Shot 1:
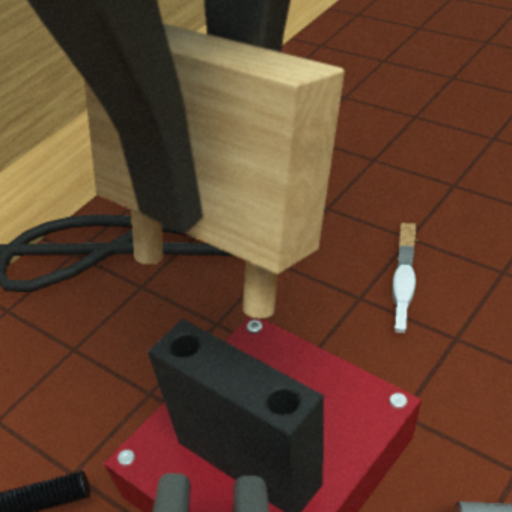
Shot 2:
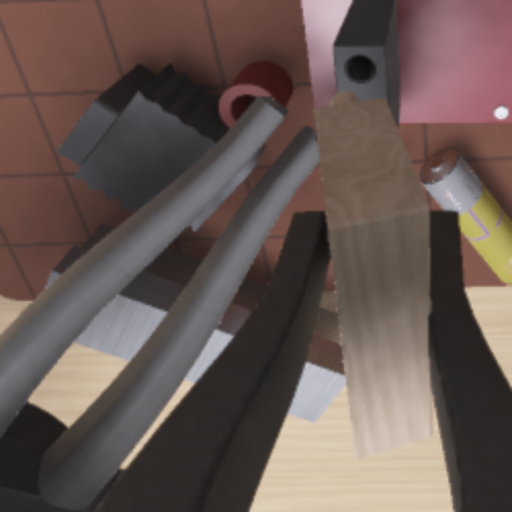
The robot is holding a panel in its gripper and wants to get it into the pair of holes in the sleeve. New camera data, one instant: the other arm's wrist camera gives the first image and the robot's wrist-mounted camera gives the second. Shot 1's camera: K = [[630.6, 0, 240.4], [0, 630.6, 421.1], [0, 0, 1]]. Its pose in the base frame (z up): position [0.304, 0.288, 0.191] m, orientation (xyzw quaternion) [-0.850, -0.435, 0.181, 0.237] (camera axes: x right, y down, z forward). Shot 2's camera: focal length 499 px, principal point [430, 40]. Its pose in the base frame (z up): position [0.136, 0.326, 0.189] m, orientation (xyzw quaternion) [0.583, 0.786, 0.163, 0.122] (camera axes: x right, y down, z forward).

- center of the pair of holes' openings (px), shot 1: [231, 371]
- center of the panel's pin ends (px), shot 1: [200, 284]
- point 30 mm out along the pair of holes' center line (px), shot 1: [215, 282]
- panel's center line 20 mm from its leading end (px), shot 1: [201, 194]
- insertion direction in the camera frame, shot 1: [0.10, 0.56, 0.82]
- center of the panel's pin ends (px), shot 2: [349, 164]
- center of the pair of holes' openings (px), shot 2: [364, 119]
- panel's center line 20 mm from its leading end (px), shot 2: [362, 225]
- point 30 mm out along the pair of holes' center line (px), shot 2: [348, 191]
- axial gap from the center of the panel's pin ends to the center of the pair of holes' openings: 26.7 mm
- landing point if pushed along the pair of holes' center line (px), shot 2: [364, 104]
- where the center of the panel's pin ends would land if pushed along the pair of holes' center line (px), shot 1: [217, 362]
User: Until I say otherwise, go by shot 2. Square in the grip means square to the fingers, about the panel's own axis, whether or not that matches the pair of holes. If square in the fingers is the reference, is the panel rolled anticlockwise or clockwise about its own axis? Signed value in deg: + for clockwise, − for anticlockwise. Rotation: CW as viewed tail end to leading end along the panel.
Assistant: -0.2
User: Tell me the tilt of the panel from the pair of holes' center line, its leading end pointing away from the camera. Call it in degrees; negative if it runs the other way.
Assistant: 5.3
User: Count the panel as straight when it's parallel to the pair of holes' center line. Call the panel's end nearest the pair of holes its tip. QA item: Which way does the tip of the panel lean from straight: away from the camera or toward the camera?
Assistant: The tip leans 5.3° away from the camera.
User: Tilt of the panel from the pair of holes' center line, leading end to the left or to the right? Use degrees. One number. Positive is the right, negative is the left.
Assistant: -14.7
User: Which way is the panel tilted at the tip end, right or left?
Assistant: Left
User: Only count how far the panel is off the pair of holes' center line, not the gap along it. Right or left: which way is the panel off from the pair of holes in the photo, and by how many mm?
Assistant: Left, 1.0 mm
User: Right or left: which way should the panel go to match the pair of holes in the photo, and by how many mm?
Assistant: Right, 1.0 mm
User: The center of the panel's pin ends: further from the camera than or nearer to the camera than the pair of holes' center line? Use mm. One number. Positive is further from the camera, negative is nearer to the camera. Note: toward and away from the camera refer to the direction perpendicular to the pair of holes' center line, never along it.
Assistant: -4.9
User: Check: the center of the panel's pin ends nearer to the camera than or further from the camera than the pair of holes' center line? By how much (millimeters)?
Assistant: 4.9 mm nearer
